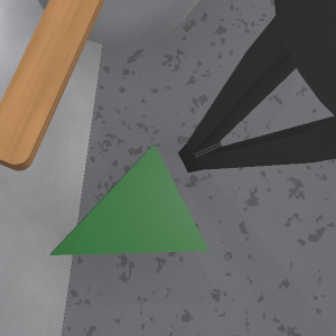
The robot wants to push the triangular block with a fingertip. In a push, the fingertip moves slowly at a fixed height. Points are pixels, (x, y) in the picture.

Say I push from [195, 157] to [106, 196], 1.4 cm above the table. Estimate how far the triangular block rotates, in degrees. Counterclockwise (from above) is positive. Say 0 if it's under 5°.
36
